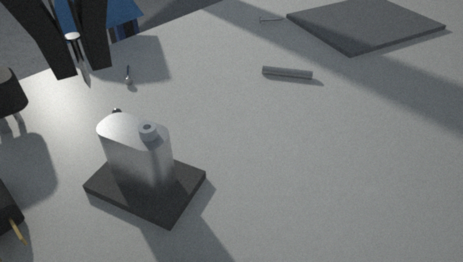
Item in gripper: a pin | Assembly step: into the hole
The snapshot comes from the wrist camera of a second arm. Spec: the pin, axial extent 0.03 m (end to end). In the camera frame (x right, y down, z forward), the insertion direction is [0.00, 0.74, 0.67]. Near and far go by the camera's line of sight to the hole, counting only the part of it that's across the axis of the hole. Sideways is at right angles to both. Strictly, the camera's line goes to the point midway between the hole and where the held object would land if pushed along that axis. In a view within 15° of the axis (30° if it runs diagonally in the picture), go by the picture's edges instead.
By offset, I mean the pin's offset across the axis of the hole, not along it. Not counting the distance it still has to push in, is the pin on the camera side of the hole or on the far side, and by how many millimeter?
On the far side, 31.0 mm.
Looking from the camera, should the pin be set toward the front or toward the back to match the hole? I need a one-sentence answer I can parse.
It should be set toward the front.
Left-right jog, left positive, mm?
-22.0 mm
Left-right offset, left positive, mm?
22.0 mm
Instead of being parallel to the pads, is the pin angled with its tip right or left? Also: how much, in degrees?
0 deg
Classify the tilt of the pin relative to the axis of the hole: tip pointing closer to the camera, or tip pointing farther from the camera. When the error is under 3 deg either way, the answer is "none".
none
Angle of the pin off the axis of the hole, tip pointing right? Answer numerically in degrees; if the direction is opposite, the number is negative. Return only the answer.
0
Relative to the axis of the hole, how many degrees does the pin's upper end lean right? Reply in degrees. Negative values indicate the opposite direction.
0
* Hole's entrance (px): (146, 126)
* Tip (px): (90, 88)
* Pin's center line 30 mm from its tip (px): (72, 36)
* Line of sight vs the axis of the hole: 50 deg
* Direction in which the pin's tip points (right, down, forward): [0.01, 0.74, 0.67]
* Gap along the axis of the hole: 10.4 mm
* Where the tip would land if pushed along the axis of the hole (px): (95, 103)
